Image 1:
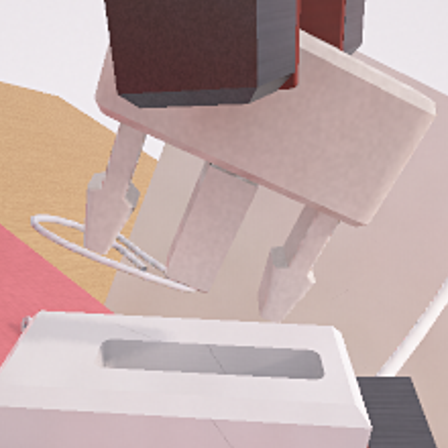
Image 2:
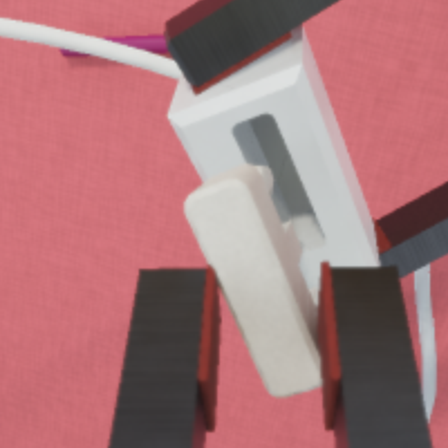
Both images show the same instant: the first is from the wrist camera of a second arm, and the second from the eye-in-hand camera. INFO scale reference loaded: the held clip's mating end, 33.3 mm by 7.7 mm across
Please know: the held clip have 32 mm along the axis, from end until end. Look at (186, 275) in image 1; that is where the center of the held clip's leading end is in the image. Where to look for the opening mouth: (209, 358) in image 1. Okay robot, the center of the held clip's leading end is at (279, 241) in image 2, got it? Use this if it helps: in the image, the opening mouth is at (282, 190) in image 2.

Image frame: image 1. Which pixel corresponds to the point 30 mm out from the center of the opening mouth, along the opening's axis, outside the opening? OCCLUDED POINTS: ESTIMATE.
(221, 146)
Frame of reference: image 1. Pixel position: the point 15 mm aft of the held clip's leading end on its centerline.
(229, 175)
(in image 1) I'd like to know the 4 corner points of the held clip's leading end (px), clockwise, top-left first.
(91, 225), (276, 300), (280, 325), (82, 246)
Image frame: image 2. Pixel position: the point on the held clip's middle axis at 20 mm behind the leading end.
(266, 273)
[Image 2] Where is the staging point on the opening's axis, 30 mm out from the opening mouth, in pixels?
(278, 280)
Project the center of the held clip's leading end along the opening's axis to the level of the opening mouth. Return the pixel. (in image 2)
(280, 207)
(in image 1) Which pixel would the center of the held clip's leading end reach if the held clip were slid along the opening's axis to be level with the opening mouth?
(184, 351)
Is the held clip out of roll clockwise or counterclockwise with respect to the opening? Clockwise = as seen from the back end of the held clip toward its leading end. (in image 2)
Counterclockwise
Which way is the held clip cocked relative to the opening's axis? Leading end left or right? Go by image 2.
Right
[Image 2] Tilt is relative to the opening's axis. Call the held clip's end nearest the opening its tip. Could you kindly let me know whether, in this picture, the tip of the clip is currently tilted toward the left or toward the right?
The tip is tilted toward the right.
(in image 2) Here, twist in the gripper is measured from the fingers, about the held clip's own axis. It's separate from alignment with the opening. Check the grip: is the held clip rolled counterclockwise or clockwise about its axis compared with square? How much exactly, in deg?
22° counterclockwise
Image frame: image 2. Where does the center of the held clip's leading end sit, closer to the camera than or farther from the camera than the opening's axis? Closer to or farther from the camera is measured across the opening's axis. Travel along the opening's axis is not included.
Farther
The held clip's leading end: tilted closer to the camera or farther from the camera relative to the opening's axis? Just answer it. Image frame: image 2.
Farther
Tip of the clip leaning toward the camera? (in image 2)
No
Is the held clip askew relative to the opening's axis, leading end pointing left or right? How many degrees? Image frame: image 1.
21° left
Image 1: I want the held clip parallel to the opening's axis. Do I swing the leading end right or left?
Right
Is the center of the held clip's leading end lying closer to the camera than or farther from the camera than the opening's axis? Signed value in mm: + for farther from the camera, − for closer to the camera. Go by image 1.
2.0
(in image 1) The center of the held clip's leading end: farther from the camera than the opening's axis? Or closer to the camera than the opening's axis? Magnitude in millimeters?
2.0 mm farther
